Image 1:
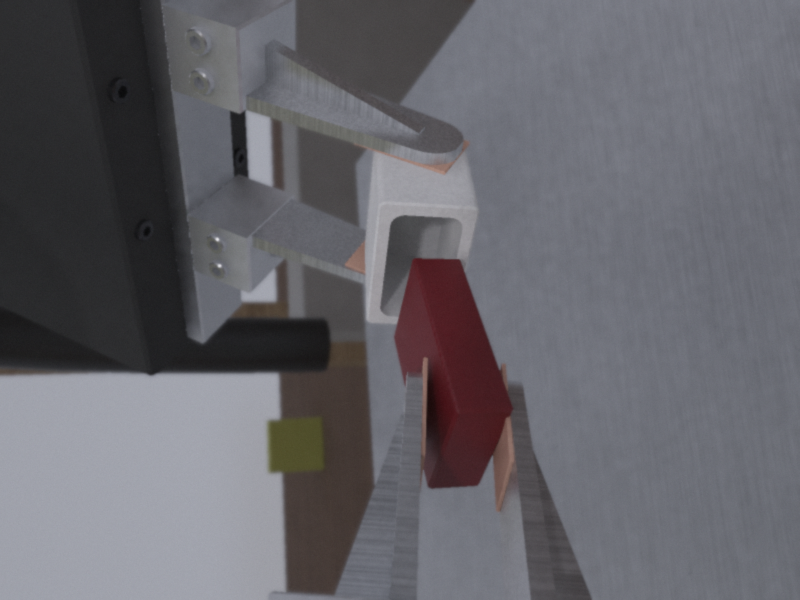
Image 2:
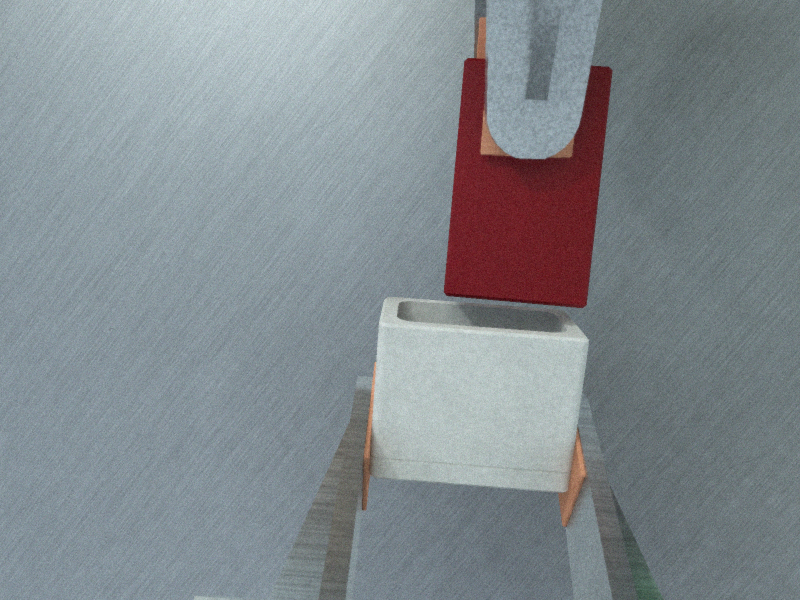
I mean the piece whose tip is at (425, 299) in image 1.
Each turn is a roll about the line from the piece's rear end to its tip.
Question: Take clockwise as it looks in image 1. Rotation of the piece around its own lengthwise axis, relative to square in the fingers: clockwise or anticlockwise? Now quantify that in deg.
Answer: Clockwise, 7.0°
